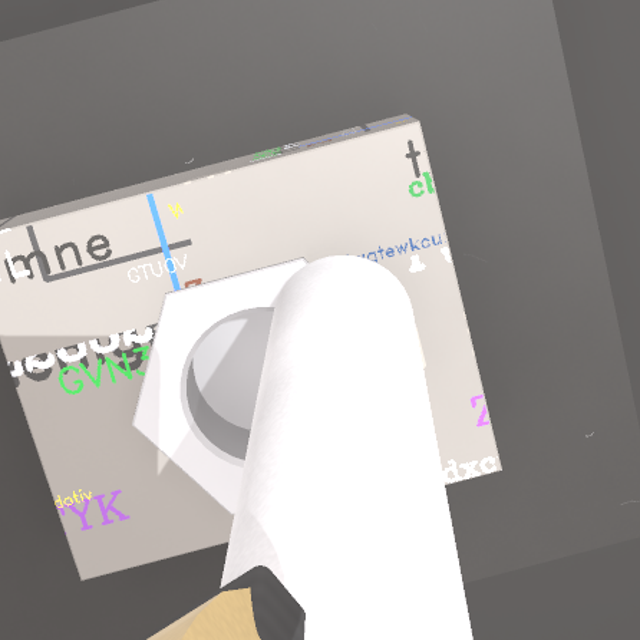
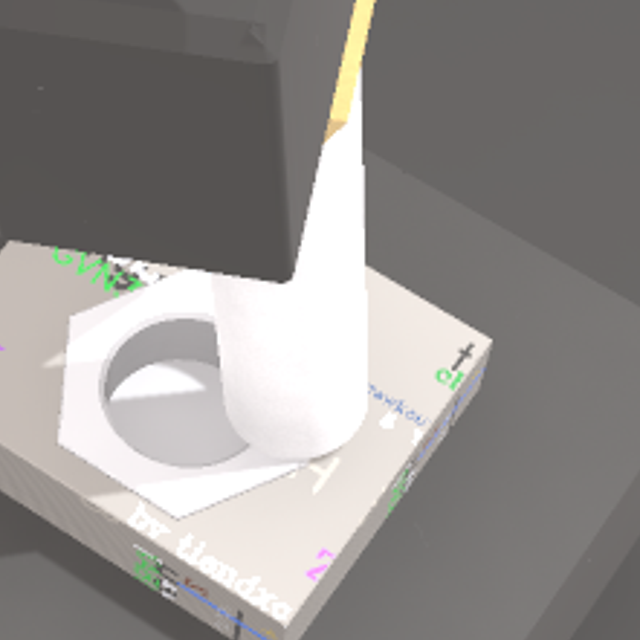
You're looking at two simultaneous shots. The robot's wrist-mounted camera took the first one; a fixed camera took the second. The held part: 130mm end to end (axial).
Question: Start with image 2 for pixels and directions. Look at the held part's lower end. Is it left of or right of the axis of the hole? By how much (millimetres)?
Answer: Right, 20.4 mm

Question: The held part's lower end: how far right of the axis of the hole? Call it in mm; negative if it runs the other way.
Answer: 20.4

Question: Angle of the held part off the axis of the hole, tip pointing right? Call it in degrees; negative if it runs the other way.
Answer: 6

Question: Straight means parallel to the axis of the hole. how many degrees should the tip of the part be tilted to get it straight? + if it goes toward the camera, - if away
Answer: +2°
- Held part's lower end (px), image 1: [343, 322]
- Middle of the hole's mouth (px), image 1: [266, 390]
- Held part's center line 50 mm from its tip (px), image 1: [342, 443]
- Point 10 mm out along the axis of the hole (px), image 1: [266, 407]
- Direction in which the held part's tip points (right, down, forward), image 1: [0.01, -0.29, 0.96]
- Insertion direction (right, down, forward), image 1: [-0.05, -0.20, 0.98]
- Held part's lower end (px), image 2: [295, 395]
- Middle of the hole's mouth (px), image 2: [187, 388]
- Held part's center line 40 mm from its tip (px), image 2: [289, 294]
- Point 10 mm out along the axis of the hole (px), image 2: [190, 363]
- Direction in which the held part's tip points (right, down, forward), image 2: [0.14, 0.49, 0.86]
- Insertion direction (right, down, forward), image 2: [0.03, 0.50, 0.86]
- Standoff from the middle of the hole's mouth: 1.7 mm
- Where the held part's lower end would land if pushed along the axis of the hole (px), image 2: [295, 399]
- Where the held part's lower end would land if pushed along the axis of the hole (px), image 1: [342, 320]

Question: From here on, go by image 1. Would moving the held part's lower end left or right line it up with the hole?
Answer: Left
